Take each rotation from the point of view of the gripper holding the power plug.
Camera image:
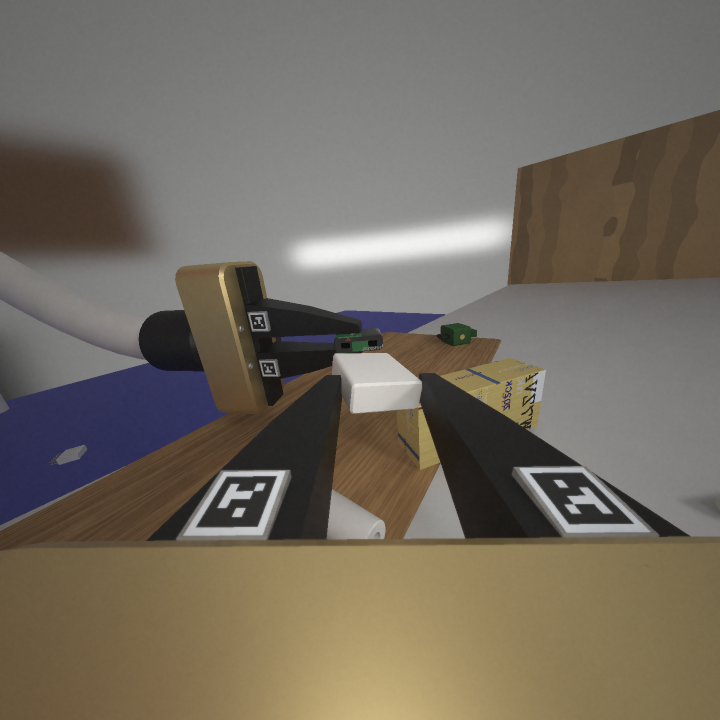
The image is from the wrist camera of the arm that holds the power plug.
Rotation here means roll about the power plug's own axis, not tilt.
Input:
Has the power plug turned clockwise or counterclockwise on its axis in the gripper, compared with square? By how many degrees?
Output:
7° clockwise
